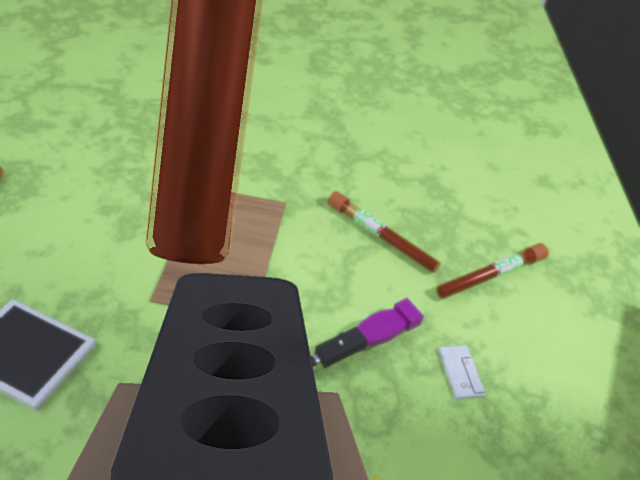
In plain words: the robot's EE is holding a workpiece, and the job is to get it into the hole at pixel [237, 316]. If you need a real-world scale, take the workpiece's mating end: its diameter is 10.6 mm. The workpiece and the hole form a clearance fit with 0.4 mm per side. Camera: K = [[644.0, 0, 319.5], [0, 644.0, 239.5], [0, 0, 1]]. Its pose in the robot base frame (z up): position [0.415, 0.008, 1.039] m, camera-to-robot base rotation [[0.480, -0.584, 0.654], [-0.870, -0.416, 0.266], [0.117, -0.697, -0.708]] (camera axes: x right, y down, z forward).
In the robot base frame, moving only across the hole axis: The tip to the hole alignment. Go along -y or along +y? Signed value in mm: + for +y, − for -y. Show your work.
Move right ≈ 7.6 mm, along [0.54, -0.84, -0.04]
Move farther from the camera ≈ 16.2 mm, along [0.72, 0.48, -0.50]
y: 7.6 × -0.84 + 16.2 × 0.48 = 1.4 mm
Answer: 1.4
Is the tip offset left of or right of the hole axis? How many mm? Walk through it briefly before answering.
Tip at (187, 254), hole at (237, 316)
Gap along the axis ≈ 15.0 mm
Pushed straight in, it lands at (181, 360)
Its miss has a component of 52.6 px left
Scale that way ≈ 6.89 px/mm
Offset = 52.6 / 6.89 = 7.6 mm
Answer: Left, 7.6 mm
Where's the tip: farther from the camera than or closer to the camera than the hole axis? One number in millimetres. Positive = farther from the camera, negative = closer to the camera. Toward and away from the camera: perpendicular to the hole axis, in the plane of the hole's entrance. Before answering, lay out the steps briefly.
Tip at (187, 254), hole at (237, 316)
Gap along the axis ≈ 15.0 mm
Pushed straight in, it lands at (181, 360)
Its miss has a component of 46.3 px closer to the camera
Scale that way ≈ 2.85 px/mm
Offset = 46.3 / 2.85 = 16.2 mm
Answer: -16.2
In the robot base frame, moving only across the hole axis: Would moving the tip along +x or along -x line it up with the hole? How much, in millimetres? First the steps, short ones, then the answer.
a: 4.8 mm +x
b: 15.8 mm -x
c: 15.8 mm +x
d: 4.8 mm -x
Move right ≈ 7.6 mm, along [0.54, -0.84, -0.04]
Move farther from the camera ≈ 16.2 mm, along [0.72, 0.48, -0.50]
x: 7.6 × 0.54 + 16.2 × 0.72 = 15.8 mm
Answer: c
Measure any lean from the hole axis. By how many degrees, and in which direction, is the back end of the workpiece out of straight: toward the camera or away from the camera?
4°, away from the camera
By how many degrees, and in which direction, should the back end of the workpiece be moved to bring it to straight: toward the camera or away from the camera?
4°, toward the camera
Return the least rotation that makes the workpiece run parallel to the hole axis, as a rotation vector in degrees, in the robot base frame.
[0, -5, 2]
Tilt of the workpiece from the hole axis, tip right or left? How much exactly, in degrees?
Left, 4°
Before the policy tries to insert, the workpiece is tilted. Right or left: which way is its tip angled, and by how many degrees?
Left, 4 degrees
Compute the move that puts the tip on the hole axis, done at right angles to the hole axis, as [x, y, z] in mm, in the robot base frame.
[15.8, 1.4, -8.4]
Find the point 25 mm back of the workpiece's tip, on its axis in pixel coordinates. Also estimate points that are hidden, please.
(211, 54)
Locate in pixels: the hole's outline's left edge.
(201, 314)
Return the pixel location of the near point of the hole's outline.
(238, 330)
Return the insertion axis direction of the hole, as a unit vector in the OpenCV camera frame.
[-0.10, 0.96, 0.26]
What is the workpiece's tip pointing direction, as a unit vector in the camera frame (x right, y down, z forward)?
[-0.15, 0.97, 0.19]
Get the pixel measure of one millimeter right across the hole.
6.3
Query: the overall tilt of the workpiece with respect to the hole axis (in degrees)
5°
